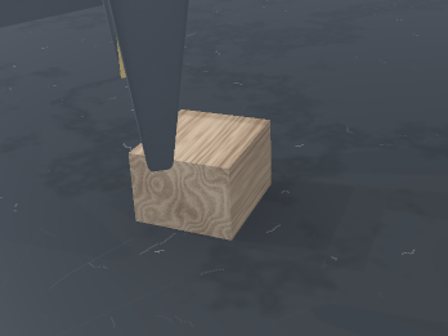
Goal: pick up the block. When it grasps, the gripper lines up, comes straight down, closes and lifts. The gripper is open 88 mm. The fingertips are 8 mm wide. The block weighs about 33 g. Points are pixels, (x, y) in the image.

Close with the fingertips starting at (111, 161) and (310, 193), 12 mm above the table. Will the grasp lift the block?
Yes.
